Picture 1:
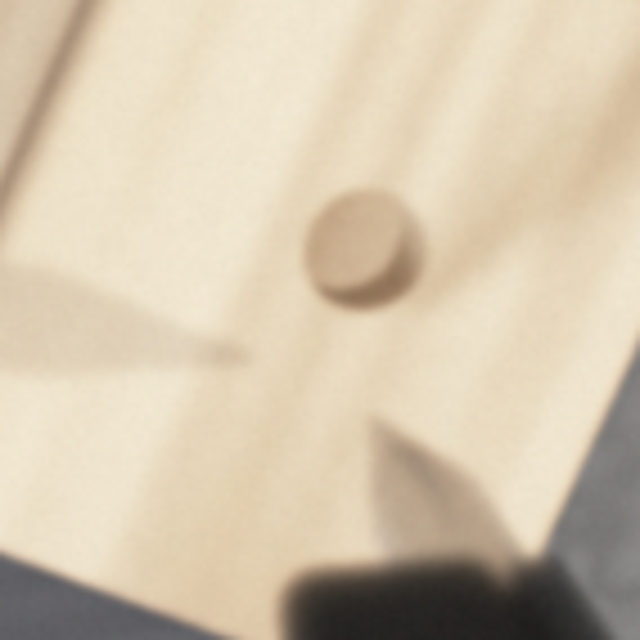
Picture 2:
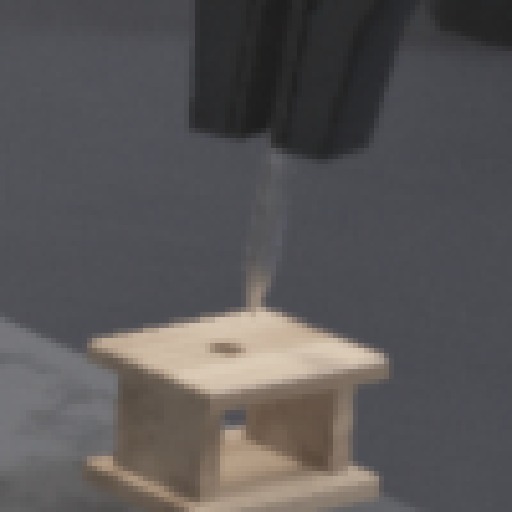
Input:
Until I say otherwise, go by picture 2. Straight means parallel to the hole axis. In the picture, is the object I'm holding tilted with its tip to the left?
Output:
Yes
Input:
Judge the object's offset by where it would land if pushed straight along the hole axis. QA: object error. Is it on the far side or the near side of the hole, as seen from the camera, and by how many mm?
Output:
Far side, 4 mm
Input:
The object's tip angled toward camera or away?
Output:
toward
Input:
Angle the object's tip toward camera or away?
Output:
away
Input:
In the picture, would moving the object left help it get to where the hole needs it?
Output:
Yes
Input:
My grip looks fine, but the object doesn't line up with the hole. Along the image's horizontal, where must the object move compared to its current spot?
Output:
To the left of it.
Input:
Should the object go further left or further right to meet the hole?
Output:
left
